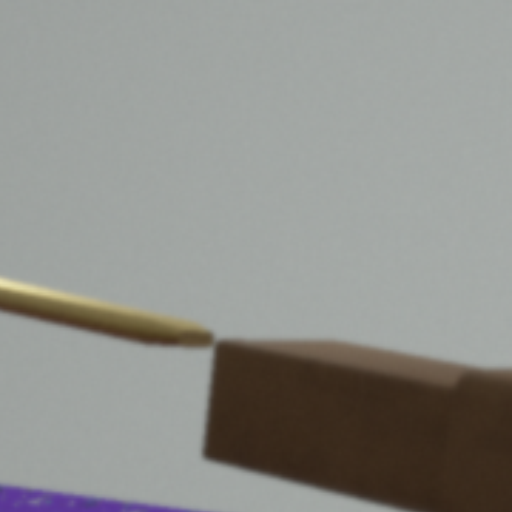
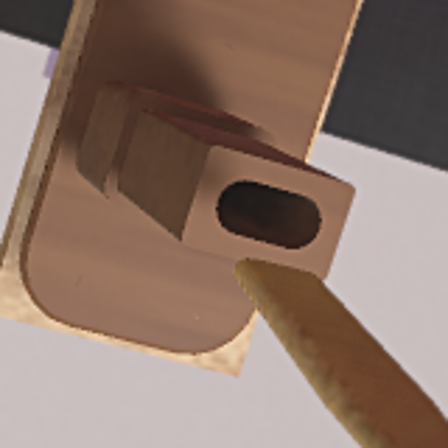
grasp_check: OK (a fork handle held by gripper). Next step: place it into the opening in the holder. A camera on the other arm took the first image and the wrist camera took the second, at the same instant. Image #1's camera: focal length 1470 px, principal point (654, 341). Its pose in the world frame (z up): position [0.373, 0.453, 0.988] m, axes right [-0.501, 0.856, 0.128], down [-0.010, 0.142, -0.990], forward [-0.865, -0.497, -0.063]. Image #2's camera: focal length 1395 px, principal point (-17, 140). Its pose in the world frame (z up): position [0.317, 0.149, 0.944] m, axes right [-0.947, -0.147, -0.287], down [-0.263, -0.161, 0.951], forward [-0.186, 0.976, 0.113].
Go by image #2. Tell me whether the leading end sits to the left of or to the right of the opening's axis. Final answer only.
Left

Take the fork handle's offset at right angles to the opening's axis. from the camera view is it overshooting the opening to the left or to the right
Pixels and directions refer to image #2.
to the left

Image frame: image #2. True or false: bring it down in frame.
False

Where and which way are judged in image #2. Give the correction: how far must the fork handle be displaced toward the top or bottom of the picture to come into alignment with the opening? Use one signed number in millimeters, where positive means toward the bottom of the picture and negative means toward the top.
-5 mm

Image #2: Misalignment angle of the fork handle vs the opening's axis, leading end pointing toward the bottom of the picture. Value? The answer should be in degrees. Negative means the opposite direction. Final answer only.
0

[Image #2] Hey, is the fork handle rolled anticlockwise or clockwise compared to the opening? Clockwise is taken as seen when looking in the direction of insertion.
Anticlockwise

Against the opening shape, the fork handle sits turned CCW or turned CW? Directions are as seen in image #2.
CCW

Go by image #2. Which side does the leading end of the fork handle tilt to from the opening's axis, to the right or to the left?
Right

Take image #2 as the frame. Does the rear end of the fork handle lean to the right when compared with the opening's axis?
No
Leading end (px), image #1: (197, 338)
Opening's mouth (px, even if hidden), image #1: (276, 397)
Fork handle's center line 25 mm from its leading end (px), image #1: (43, 304)
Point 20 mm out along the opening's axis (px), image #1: (162, 372)
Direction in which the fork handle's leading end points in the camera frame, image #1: [0.91, 0.18, -0.37]
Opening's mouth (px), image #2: (269, 214)
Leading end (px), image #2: (270, 270)
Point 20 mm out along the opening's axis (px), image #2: (326, 249)
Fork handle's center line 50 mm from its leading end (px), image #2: (381, 406)
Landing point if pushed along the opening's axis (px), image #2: (240, 248)
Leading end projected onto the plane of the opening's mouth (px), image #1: (267, 353)

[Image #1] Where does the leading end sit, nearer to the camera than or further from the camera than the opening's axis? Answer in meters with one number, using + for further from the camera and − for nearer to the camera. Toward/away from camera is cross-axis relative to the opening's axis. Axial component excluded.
-0.003

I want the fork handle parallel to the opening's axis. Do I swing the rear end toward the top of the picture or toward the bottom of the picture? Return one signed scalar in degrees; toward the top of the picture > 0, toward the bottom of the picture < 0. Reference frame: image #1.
-1
